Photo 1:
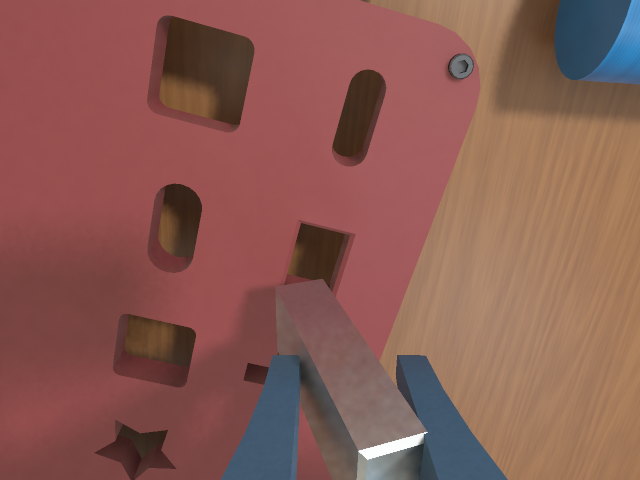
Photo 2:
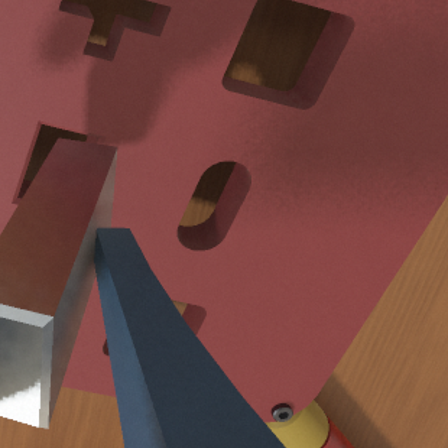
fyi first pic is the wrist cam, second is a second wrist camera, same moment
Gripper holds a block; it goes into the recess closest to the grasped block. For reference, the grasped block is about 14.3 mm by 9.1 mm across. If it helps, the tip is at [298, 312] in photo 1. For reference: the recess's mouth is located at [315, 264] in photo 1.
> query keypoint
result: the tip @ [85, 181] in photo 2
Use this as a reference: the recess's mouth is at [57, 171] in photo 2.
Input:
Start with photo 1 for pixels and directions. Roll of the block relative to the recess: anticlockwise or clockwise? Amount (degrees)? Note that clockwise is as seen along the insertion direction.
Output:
15 degrees anticlockwise
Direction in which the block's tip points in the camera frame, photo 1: [-0.33, -0.42, 0.85]
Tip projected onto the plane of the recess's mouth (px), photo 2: [77, 146]
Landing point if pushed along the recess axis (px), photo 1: [300, 284]
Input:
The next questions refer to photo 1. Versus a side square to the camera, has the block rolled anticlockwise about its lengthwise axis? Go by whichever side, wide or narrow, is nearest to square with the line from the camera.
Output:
No
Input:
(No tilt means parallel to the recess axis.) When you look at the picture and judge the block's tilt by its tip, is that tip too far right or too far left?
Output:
The tip is too far left.
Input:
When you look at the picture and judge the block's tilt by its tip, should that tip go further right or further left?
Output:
The tip should go further right.
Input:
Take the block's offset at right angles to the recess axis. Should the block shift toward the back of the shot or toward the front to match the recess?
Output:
Toward the front
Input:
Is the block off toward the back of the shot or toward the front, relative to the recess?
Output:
Toward the back
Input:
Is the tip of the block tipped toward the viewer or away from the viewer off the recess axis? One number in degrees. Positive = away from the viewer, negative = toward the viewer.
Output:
-2
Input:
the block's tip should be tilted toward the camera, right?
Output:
no
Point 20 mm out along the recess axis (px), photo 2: [69, 241]
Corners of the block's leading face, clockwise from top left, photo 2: [64, 141], [112, 148], [106, 220], [60, 211]
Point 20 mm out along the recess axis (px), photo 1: [315, 315]
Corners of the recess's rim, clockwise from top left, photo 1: [300, 224], [350, 236], [330, 301], [282, 290]
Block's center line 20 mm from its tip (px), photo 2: [54, 253]
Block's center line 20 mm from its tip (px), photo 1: [334, 380]
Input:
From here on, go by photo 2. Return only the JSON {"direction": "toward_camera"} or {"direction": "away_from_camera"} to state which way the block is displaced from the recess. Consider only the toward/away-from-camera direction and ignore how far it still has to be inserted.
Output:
{"direction": "toward_camera"}
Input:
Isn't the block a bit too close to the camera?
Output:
Yes
